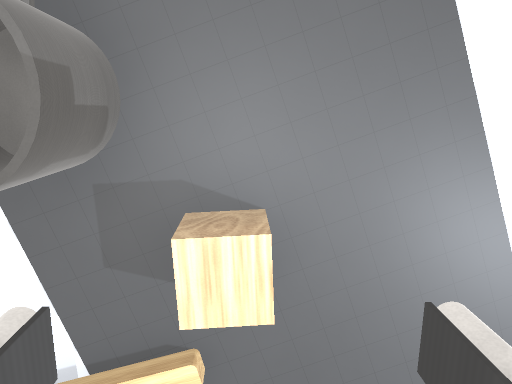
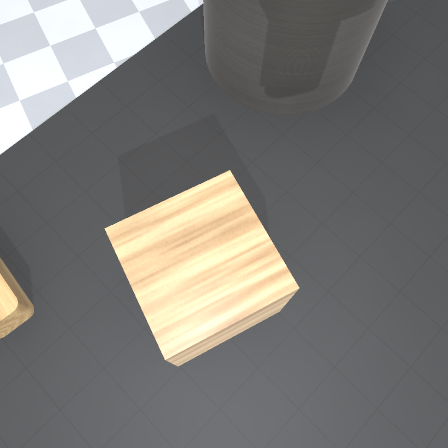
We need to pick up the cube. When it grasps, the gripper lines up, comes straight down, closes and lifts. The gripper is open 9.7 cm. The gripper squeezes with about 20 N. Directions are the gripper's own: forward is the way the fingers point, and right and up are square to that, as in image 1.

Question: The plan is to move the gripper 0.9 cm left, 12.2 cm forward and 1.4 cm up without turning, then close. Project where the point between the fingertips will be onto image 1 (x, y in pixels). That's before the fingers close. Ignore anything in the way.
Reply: (225, 192)

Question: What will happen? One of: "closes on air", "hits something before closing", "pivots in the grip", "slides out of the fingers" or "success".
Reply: closes on air
